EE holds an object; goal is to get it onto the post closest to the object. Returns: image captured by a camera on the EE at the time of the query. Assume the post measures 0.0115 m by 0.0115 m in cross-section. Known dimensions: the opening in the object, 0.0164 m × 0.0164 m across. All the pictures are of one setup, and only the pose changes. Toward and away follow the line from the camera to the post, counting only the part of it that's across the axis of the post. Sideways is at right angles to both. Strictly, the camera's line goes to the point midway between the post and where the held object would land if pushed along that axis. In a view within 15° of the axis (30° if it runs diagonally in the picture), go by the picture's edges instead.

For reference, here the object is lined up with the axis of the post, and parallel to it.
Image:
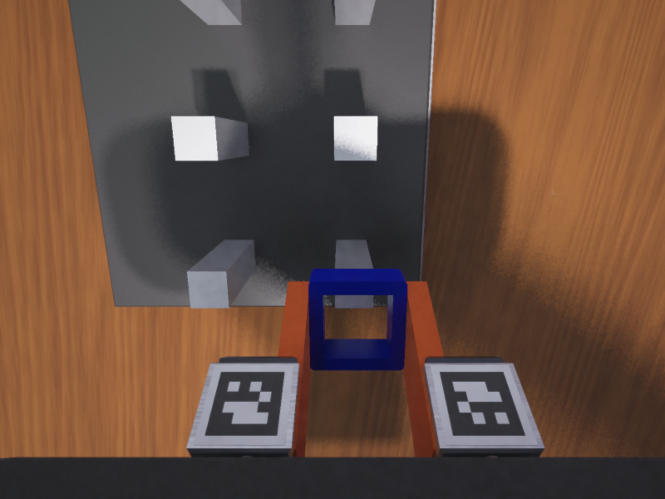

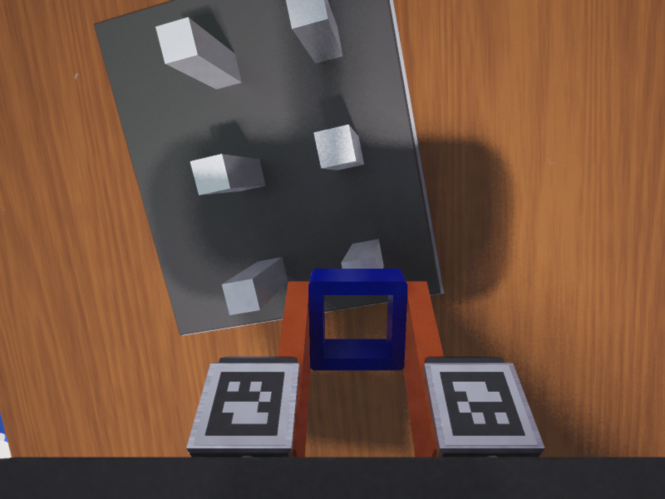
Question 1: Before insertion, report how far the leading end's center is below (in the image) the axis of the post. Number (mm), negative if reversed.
1.4
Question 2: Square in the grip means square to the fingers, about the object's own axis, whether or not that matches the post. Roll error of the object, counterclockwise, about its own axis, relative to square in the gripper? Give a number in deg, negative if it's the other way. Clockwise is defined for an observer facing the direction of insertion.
0
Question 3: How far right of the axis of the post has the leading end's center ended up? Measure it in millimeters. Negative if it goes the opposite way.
1.0
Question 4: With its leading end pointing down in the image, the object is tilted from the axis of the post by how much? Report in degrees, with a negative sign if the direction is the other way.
-5
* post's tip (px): [361, 276]
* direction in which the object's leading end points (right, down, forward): [0.00, -0.26, 0.97]

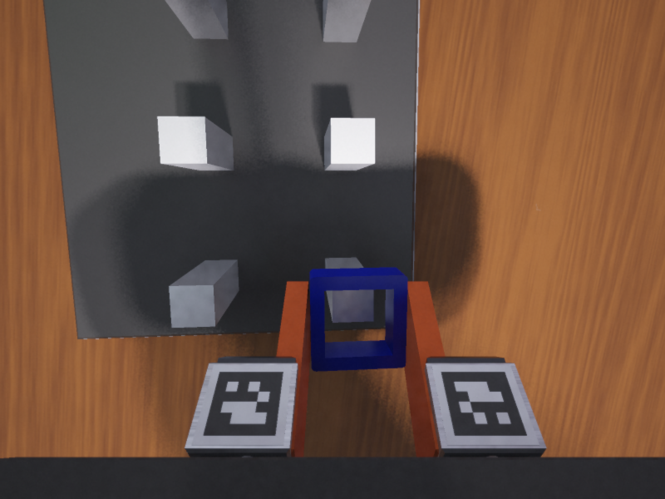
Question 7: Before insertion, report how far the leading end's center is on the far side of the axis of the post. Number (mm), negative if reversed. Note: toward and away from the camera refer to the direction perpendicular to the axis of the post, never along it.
0.4
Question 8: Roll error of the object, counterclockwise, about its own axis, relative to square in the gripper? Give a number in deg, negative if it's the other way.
0
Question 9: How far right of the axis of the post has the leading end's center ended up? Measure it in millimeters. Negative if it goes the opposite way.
-0.6
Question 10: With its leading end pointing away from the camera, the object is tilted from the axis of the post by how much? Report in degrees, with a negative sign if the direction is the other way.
0
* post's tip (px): [353, 301]
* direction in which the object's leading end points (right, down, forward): [-0.08, -0.14, 0.99]

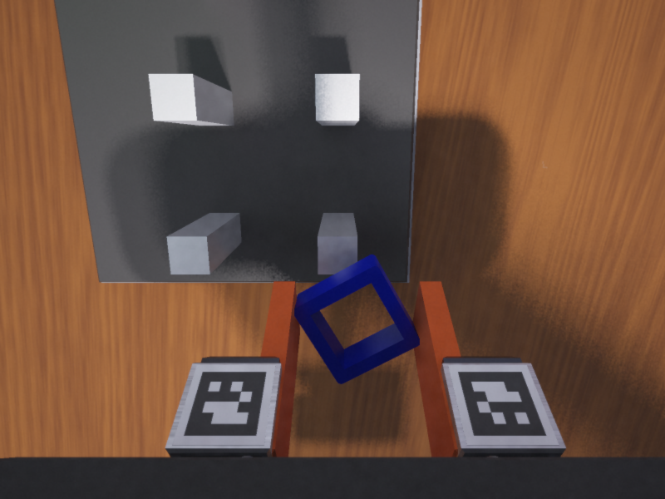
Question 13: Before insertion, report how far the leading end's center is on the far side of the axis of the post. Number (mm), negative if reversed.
10.7
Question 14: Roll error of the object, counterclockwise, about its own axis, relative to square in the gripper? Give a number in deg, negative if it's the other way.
30
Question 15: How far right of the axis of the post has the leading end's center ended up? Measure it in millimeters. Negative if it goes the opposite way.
4.4
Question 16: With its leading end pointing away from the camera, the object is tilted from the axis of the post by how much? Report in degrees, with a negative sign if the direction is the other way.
0
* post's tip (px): [337, 255]
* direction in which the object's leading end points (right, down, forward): [0.00, -0.26, 0.97]

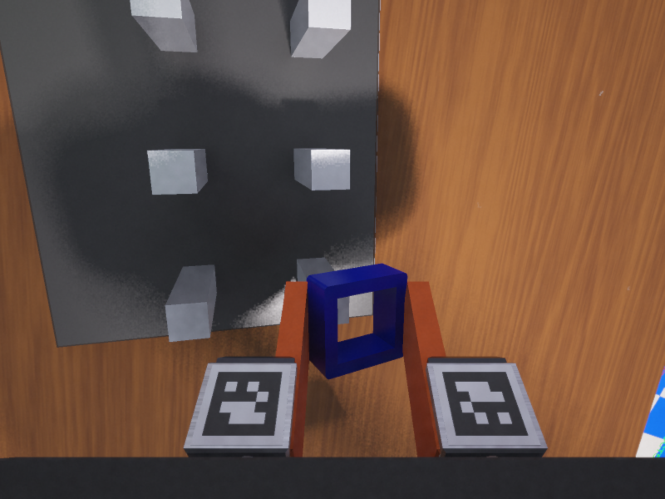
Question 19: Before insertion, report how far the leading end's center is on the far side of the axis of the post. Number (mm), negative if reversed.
-7.9
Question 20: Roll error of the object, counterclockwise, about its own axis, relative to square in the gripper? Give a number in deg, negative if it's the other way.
0
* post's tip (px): [331, 308]
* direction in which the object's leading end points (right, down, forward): [-0.48, -0.21, 0.85]

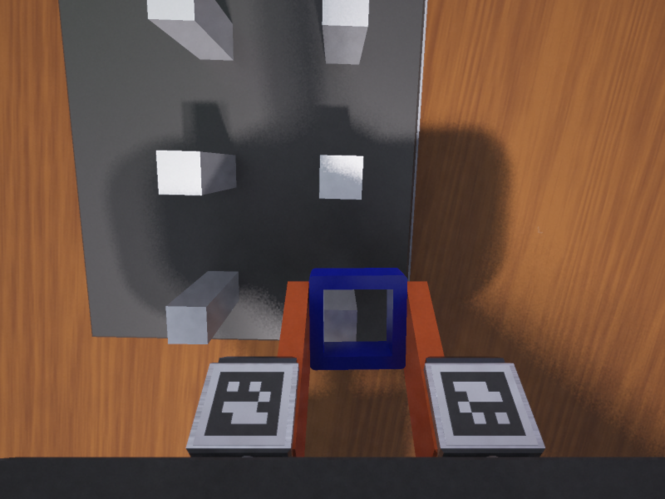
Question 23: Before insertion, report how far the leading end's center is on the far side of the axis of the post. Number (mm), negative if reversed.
-9.0
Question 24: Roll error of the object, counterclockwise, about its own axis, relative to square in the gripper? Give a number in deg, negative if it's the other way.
0
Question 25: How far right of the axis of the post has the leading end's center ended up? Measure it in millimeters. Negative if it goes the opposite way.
5.5
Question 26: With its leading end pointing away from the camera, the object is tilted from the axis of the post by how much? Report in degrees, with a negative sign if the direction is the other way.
4
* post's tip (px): [336, 328]
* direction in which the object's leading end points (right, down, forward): [-0.03, -0.13, 0.99]

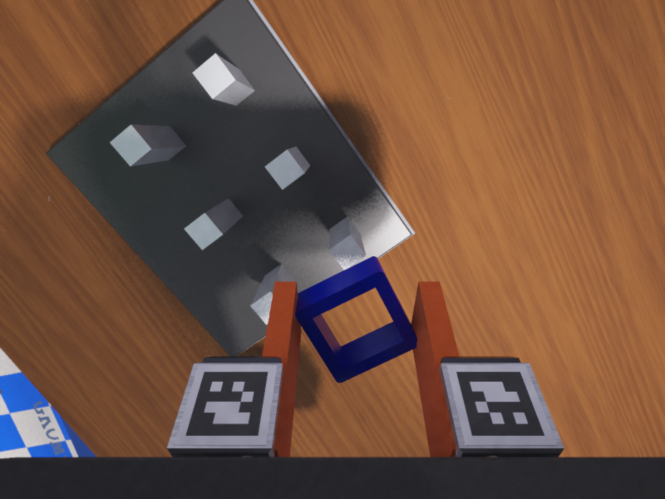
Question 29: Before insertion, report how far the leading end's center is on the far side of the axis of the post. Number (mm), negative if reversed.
-4.8
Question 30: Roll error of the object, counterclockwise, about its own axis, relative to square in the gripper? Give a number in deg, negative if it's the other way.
27
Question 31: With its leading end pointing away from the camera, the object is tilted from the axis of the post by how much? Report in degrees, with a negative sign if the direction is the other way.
-5
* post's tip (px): [347, 252]
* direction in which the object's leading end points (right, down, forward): [-0.08, -0.34, 0.94]

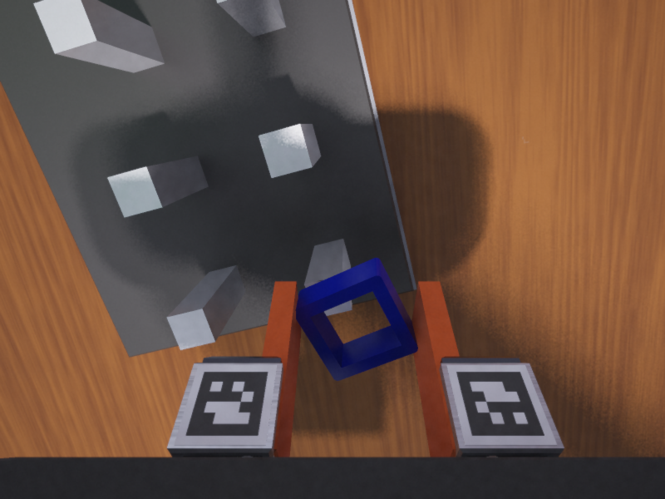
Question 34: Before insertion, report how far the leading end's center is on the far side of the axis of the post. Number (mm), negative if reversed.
-2.7
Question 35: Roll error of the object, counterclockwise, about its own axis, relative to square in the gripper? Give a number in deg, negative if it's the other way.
27
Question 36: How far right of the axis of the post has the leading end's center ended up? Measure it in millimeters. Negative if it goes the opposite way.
8.1
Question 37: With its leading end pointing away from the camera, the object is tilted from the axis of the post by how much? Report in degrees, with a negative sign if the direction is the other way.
-6
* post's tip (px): [328, 297]
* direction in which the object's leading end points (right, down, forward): [0.06, -0.39, 0.92]
